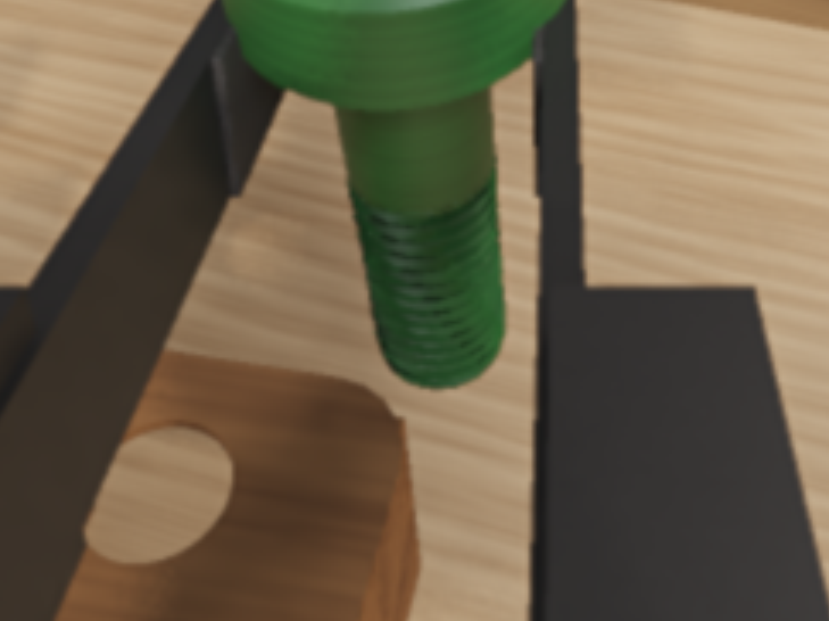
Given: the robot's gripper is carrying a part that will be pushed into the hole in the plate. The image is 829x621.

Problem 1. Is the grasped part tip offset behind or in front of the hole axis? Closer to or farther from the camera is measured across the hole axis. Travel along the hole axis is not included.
Behind
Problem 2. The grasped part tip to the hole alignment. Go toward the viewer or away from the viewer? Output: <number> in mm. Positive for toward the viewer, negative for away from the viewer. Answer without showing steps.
9.4
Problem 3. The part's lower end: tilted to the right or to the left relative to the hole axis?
Right
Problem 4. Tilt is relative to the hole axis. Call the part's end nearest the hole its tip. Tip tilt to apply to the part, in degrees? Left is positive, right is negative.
+2°
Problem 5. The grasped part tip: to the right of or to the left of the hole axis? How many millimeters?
Right, 43.5 mm
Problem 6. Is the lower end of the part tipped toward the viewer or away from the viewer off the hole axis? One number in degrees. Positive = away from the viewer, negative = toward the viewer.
2
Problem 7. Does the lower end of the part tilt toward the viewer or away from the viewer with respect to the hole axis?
Away
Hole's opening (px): (155, 488)
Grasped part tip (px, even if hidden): (442, 334)
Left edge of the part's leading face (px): (384, 352)
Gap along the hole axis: 2.6 mm
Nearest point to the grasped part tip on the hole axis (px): (151, 478)
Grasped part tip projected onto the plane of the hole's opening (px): (442, 344)
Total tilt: 3°
